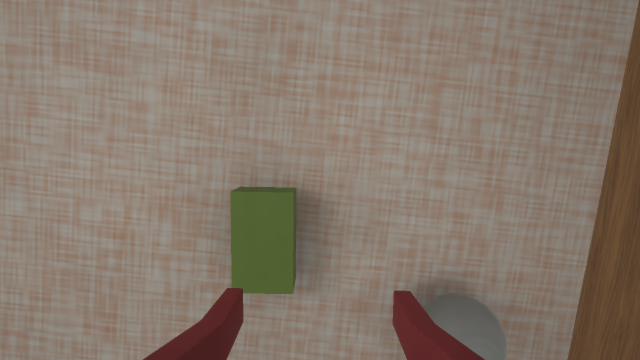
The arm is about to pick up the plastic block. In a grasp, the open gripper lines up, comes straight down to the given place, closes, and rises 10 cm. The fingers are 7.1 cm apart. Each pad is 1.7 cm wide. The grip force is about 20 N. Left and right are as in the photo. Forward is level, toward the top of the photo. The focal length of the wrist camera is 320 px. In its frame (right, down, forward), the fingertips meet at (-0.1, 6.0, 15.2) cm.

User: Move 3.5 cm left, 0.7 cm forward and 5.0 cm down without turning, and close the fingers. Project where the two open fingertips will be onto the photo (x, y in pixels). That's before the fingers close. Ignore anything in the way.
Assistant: (205, 255) and (318, 256)

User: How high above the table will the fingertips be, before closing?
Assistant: 2.6 cm

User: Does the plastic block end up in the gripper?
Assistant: No

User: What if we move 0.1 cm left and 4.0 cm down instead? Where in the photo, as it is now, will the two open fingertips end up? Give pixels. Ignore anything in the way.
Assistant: (256, 272) and (375, 274)

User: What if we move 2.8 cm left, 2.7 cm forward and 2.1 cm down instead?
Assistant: (198, 236) and (332, 238)

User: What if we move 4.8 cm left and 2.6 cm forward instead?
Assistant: (139, 252) and (291, 255)

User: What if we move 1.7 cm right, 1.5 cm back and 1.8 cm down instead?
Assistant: (283, 314) and (416, 316)
